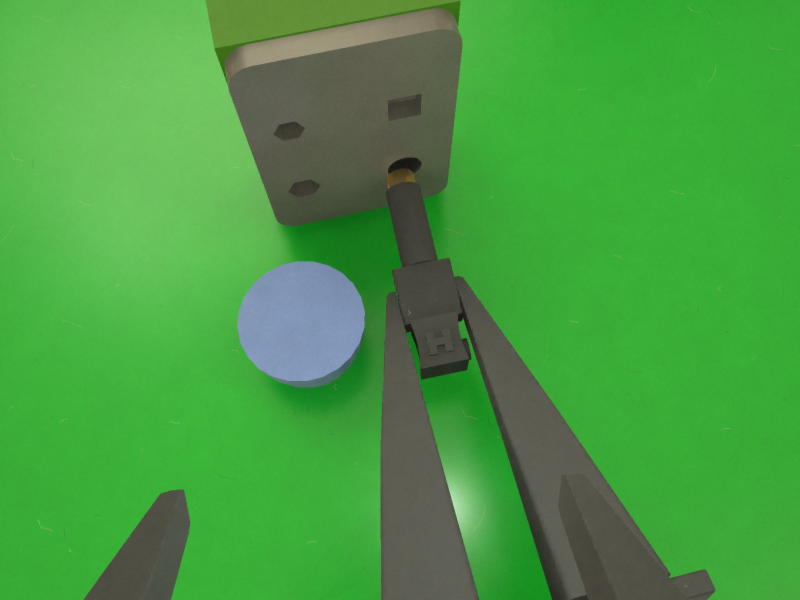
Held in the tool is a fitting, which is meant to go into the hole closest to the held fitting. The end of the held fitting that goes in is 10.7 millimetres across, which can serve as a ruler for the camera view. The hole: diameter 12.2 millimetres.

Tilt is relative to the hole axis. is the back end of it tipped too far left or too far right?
left
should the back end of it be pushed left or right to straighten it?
right
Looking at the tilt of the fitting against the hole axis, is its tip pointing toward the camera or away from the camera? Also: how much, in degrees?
1° toward
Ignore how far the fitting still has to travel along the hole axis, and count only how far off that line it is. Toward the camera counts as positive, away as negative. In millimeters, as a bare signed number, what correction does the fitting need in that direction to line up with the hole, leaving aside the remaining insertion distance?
4.2
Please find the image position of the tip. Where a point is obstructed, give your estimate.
(399, 175)
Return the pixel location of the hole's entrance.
(404, 167)
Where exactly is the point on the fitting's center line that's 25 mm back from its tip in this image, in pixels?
(412, 233)
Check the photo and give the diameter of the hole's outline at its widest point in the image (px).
32
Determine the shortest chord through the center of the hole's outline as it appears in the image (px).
16
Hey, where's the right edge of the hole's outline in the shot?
(420, 163)
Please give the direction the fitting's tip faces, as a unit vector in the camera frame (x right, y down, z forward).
[-0.20, -0.92, 0.33]
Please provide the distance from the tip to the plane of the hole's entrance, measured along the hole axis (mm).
0.4
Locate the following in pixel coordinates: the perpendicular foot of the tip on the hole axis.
(404, 168)
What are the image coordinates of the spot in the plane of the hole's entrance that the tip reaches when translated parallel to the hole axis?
(399, 174)
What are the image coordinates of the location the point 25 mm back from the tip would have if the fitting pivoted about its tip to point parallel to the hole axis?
(415, 231)
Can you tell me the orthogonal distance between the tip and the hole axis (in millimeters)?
5.0
